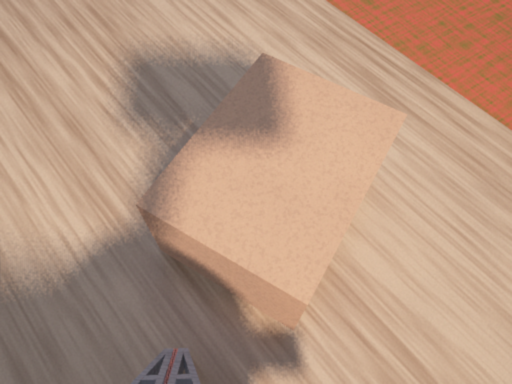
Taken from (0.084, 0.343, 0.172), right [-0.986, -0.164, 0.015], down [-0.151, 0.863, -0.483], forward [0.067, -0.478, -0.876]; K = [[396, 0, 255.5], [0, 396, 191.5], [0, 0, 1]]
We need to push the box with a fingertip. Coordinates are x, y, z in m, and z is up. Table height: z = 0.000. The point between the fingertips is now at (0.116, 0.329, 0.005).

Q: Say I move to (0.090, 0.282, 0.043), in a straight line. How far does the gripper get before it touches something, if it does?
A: About 0.036 m
